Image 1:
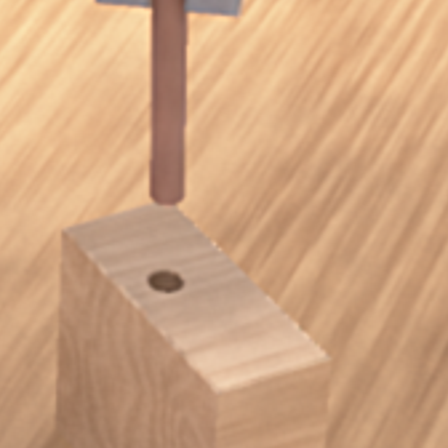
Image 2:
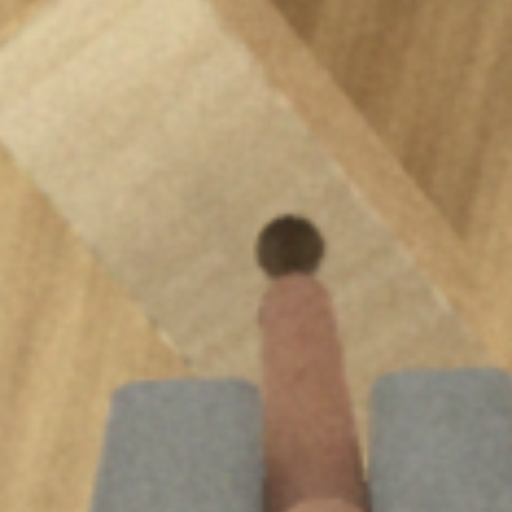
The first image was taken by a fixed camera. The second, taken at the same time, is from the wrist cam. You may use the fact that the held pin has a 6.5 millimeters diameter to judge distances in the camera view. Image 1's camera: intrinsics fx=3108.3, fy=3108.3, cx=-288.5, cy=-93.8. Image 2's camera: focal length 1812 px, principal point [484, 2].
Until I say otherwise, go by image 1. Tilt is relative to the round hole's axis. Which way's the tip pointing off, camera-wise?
Away from the camera.
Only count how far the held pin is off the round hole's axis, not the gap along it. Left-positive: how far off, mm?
0.7 mm
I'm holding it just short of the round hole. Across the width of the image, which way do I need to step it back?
To the right.
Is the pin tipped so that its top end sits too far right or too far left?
left
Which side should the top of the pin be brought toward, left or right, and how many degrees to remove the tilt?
Right, 2°
